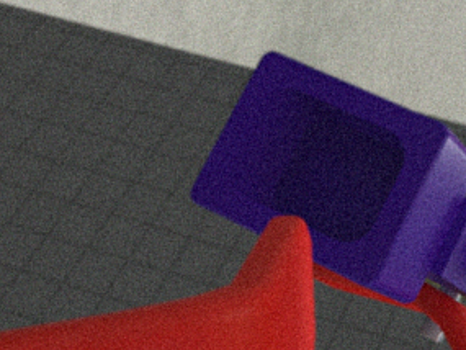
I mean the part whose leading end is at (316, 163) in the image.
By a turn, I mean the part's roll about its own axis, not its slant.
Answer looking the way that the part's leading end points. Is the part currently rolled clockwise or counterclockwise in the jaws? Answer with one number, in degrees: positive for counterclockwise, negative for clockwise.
10
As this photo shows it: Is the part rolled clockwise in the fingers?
yes
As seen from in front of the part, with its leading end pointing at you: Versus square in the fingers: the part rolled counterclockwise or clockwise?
clockwise
